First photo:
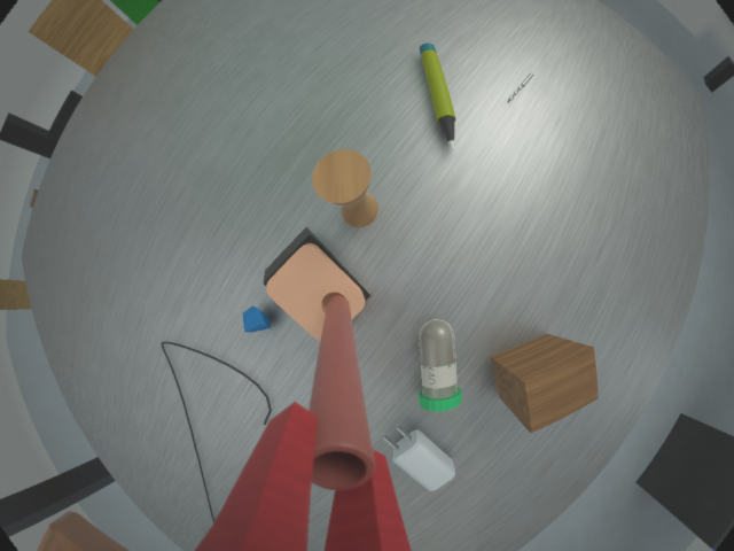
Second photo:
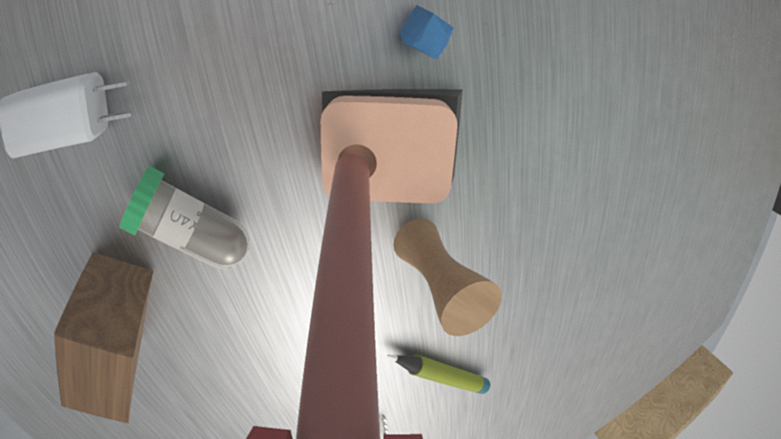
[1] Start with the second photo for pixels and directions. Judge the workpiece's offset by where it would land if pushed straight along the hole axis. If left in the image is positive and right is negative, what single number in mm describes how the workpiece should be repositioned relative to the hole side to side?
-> -1.4 mm

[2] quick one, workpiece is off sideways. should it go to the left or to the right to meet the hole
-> to the right

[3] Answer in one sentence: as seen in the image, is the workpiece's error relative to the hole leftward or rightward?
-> Its error is leftward.

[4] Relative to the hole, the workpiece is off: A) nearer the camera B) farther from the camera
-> B

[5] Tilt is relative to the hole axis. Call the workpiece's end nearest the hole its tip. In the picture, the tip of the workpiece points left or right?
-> left
